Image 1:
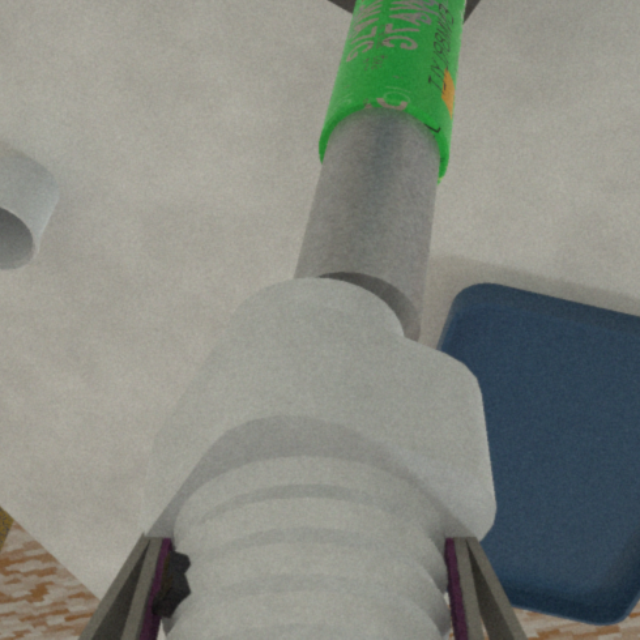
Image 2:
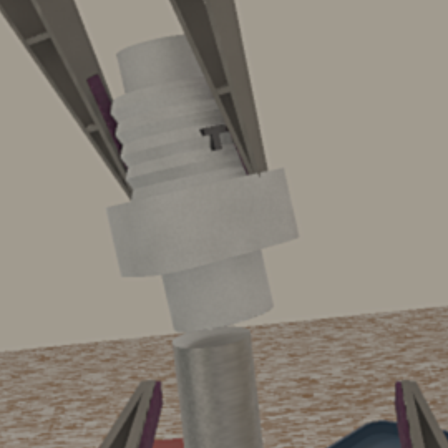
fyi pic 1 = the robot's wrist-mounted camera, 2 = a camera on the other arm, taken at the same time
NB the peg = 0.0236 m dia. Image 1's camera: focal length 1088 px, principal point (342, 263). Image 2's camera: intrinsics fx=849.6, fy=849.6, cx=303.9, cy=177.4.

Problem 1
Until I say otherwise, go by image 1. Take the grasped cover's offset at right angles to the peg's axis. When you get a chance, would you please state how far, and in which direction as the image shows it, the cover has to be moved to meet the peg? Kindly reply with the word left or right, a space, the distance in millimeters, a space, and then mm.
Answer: right 5.6 mm
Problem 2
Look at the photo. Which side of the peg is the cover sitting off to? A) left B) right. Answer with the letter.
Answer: A
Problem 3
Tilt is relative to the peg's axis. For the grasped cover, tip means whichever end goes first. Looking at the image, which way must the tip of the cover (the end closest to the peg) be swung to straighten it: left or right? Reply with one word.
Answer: right
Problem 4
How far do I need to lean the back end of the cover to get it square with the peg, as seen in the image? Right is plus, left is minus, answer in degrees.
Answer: -8°
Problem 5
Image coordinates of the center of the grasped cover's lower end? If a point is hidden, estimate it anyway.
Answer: (314, 343)
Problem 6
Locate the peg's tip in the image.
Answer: (352, 323)
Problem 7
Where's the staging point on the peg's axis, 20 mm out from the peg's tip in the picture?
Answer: (336, 410)
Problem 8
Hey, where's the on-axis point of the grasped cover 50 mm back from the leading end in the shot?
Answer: (307, 608)
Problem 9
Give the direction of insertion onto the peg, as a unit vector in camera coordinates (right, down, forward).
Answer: [0.13, -0.64, 0.75]
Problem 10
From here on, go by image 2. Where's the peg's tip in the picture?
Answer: (211, 336)
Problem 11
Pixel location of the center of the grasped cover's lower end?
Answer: (224, 318)
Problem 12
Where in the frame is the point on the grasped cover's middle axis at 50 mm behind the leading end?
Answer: (187, 153)
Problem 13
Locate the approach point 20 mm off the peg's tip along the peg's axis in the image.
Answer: (204, 271)
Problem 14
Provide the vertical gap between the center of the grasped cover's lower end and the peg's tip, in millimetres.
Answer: 6.0 mm
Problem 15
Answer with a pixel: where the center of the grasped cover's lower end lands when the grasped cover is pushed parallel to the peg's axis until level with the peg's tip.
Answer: (226, 337)
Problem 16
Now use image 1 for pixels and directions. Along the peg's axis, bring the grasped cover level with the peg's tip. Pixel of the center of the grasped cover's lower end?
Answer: (319, 319)
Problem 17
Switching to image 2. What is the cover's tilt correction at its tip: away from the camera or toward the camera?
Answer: The tip needs 5° away from the camera.
